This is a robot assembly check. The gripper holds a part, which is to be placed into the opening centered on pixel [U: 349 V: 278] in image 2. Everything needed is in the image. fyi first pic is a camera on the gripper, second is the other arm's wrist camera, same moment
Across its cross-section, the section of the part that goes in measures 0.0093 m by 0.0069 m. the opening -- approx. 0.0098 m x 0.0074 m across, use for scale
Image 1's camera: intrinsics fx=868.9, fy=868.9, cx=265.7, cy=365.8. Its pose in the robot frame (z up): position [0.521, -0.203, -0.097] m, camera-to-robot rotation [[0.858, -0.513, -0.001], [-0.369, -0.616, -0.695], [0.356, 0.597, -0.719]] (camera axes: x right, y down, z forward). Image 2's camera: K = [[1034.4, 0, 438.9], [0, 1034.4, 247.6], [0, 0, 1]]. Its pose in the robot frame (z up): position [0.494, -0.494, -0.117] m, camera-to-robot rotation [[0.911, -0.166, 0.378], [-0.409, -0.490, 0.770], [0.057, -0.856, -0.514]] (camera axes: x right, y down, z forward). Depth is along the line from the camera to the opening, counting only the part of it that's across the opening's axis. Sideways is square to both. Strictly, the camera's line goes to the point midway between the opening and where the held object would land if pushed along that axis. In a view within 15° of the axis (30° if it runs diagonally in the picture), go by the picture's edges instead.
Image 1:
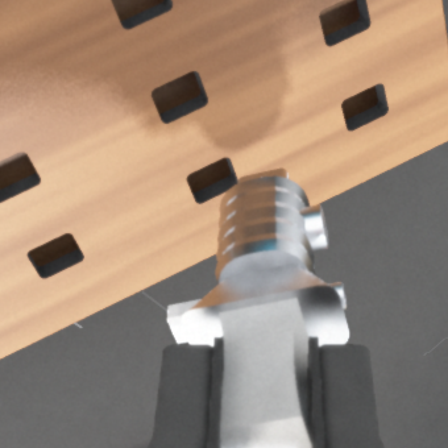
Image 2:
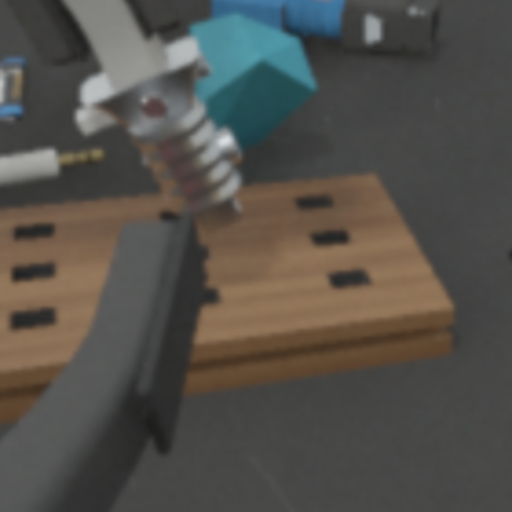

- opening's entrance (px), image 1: (365,107)
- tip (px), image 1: (265,187)
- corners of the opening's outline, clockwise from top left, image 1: (340,101), (383,81), (389,113), (347,133)
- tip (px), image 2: (221,221)
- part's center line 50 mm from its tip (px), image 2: (113,21)
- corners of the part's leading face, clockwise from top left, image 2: (201,222), (238,206), (242,220), (204,236)
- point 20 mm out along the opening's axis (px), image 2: (350,204)
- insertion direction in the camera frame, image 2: [-0.06, 0.86, 0.51]
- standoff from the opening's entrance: 17 mm
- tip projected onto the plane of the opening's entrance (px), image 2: (225,284)
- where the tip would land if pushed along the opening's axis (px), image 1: (236,149)
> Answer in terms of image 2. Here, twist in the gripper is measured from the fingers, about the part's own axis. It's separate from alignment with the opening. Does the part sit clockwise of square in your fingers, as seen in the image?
No
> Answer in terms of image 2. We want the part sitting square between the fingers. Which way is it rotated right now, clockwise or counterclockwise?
Right now it's rotated counterclockwise, by 14.3°.
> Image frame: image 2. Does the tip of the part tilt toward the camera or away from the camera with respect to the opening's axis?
away
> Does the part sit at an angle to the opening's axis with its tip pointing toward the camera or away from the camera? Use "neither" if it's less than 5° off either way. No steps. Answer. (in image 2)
neither
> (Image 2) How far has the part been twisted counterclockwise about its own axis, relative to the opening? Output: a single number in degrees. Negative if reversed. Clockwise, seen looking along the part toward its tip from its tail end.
-2.0
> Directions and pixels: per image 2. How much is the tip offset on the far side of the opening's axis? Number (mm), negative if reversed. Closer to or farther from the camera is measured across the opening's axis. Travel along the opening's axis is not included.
-1
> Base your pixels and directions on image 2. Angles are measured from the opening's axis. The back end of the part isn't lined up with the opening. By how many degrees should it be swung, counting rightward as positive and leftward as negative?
+21.3°
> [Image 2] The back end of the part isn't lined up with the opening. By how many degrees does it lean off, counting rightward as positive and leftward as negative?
-21.3°
